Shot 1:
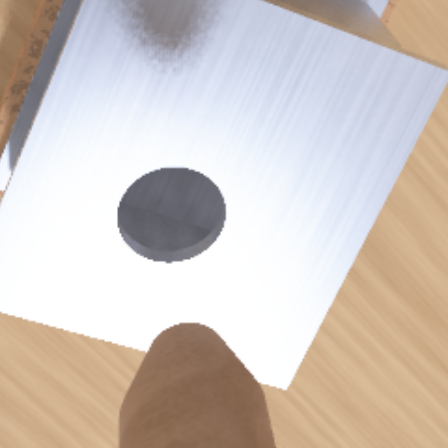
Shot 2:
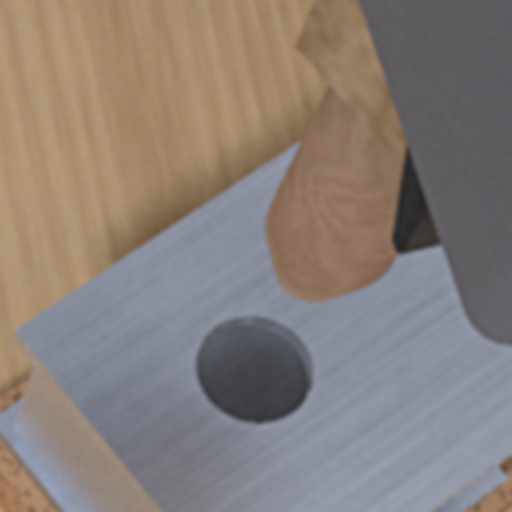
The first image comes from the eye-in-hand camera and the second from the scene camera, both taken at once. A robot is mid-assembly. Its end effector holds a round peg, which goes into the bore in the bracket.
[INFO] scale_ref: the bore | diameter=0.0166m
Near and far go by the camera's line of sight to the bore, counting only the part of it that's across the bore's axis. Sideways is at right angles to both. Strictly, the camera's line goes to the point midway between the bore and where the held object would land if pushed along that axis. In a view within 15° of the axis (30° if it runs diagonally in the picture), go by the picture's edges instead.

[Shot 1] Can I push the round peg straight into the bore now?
Yes. It's lined up and straight, so push it straight in.
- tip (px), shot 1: (186, 355)
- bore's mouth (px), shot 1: (171, 215)
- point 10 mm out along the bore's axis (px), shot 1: (176, 254)
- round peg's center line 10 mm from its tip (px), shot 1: (193, 417)
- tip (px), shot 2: (311, 269)
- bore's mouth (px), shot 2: (254, 369)
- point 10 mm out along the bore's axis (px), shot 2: (271, 339)
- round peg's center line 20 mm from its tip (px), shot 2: (355, 190)
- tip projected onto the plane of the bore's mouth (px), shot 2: (254, 368)
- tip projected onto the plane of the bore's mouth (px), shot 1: (171, 215)
